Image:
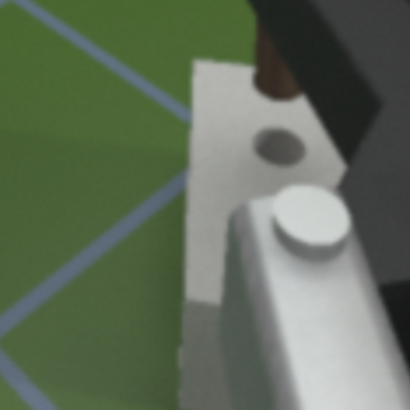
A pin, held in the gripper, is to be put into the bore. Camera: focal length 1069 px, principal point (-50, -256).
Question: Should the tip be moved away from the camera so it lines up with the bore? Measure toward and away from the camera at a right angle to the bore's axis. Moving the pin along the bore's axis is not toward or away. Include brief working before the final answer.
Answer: Tip at (277, 92), bore at (278, 146)
Gap along the axis ≈ 6.9 mm
Pushed straight in, it lands at (273, 137)
Its miss has a component of 7.5 px away from the camera
Scale that way ≈ 6.22 px/mm
Offset = 7.5 / 6.22 = 1.2 mm
Answer: No

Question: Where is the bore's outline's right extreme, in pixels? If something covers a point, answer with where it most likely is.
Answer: (305, 152)

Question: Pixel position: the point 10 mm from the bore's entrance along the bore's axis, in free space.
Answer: (285, 79)

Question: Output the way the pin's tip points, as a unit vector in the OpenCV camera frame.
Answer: [0.01, 0.98, 0.22]

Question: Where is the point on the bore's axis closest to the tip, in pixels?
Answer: (283, 100)
